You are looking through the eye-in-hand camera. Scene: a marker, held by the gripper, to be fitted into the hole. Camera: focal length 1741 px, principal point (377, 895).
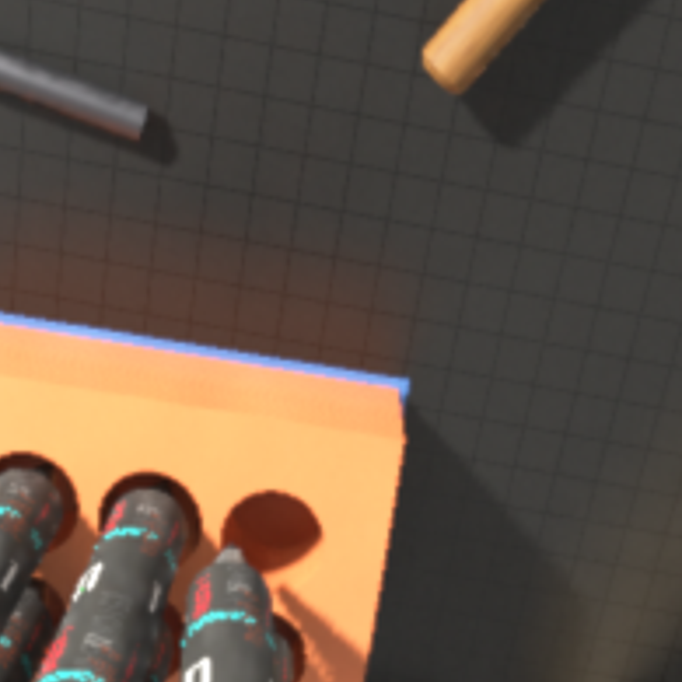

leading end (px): (231, 547)
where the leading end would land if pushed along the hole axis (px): (233, 536)
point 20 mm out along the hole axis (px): (267, 576)
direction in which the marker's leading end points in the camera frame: [-0.07, -0.47, 0.88]
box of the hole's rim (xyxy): [219, 490, 324, 592]
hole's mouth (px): (272, 541)
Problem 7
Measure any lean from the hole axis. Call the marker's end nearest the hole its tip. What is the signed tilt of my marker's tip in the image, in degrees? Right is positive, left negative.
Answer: -3°
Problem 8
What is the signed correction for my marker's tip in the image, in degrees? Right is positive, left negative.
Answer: 3°
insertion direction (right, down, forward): [-0.01, -0.46, 0.89]
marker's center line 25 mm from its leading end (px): (230, 593)
